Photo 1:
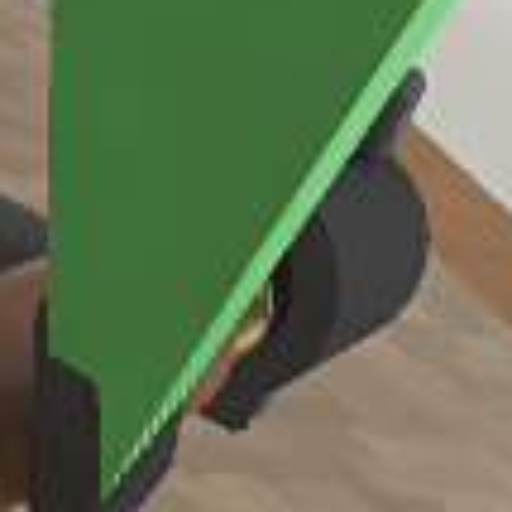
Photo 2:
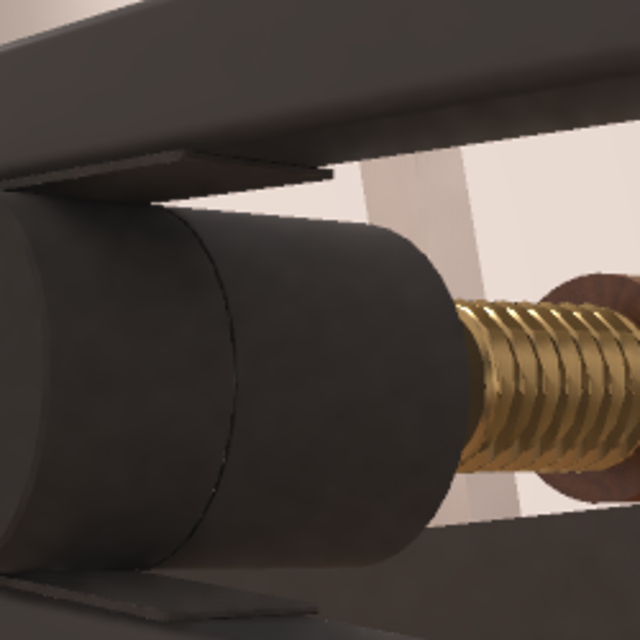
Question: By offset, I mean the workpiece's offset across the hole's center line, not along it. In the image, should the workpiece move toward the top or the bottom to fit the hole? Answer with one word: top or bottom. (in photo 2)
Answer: bottom

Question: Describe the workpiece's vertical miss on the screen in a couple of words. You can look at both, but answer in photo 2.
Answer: Too far up

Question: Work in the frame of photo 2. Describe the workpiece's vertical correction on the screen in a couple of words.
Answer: Move it down

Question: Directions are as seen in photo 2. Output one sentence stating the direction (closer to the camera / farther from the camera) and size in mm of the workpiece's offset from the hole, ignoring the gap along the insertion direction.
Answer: The workpiece is 2.1 mm farther from the camera.
